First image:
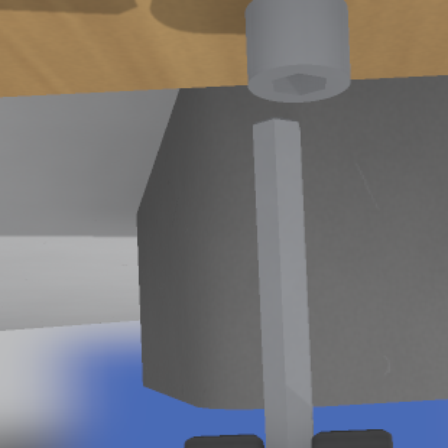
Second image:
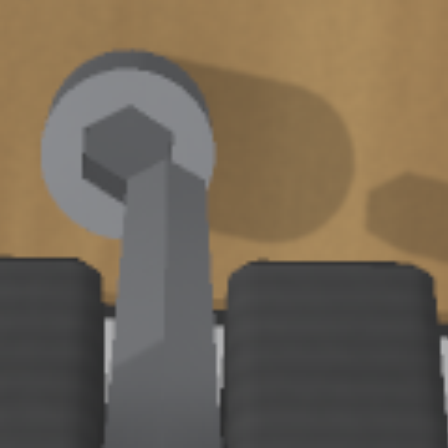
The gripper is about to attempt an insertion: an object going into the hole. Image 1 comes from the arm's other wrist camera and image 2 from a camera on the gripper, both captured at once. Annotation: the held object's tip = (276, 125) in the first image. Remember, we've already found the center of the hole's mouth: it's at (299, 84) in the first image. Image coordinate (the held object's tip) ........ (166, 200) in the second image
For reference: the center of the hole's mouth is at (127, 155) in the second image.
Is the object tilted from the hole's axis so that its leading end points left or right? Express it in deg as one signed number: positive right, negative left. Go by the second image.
1
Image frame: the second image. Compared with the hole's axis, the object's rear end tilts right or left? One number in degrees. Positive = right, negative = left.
-1
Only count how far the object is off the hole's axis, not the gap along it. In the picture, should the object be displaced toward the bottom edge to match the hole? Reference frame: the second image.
No
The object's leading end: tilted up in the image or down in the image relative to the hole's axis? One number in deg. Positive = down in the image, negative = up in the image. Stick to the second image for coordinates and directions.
-2
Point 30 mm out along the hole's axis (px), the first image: (312, 410)
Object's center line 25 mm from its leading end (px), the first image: (288, 402)
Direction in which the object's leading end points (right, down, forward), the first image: [-0.04, -1.00, 0.05]
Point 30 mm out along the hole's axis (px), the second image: (115, 321)
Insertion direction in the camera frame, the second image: [0.00, -0.16, 0.99]
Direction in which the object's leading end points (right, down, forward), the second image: [0.01, -0.20, 0.98]
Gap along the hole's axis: 4.1 mm
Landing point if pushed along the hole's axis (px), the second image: (165, 182)
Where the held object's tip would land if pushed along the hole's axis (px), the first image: (274, 80)
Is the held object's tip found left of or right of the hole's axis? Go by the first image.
Left
